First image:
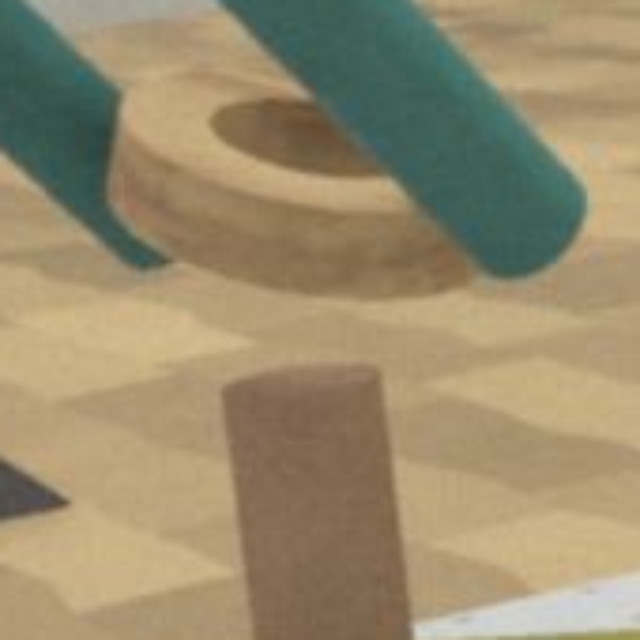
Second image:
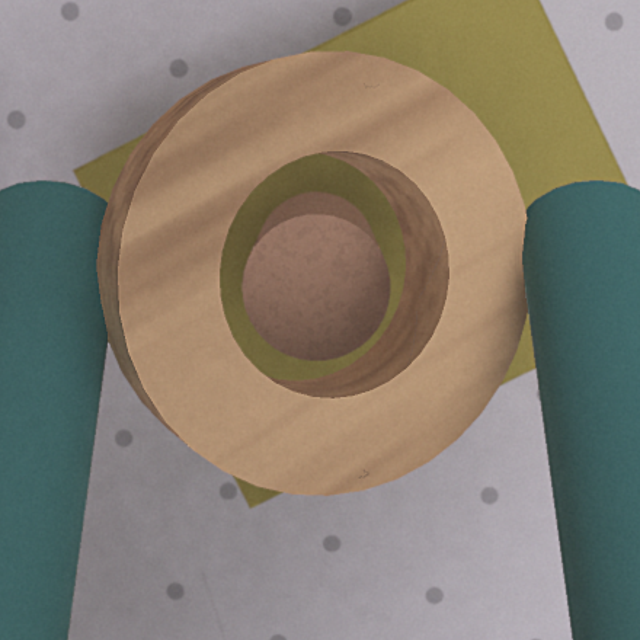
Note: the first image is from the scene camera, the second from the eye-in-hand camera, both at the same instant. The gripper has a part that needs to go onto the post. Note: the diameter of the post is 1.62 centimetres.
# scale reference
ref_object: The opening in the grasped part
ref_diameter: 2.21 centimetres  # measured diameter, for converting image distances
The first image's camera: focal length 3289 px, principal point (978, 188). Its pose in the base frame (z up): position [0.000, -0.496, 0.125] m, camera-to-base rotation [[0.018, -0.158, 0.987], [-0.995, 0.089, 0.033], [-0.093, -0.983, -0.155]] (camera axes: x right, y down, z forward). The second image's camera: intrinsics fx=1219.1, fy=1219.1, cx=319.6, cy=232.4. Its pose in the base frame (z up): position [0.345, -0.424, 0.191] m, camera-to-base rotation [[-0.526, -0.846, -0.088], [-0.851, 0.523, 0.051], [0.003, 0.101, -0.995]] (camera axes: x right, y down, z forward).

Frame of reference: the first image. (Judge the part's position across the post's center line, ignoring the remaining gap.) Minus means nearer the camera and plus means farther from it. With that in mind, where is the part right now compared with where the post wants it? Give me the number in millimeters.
+4.1 mm

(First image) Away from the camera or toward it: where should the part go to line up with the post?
Toward it

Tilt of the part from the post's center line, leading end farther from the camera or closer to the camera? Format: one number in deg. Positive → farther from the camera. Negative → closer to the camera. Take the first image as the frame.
14

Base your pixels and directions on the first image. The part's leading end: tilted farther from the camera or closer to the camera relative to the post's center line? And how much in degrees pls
farther, 14°

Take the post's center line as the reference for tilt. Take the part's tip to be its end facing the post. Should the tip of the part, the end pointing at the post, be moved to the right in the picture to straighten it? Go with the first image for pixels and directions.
Yes

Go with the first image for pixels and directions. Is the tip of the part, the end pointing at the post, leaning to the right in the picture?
No
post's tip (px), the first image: (301, 380)
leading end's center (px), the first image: (302, 222)
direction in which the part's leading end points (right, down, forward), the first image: [-0.24, 0.92, 0.31]
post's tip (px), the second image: (316, 288)
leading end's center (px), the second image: (301, 266)
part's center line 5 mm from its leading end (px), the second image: (320, 271)
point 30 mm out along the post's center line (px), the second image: (316, 339)
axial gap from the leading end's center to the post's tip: 15.6 mm
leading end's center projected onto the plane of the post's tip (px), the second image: (303, 248)
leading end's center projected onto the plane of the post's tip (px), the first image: (321, 370)

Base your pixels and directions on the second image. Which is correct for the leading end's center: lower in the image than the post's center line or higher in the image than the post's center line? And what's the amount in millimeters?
higher, 4.4 mm

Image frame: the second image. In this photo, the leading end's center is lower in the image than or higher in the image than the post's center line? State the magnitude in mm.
higher, 4.4 mm

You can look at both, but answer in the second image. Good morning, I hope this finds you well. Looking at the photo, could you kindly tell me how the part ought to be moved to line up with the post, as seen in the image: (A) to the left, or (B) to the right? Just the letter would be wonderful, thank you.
B
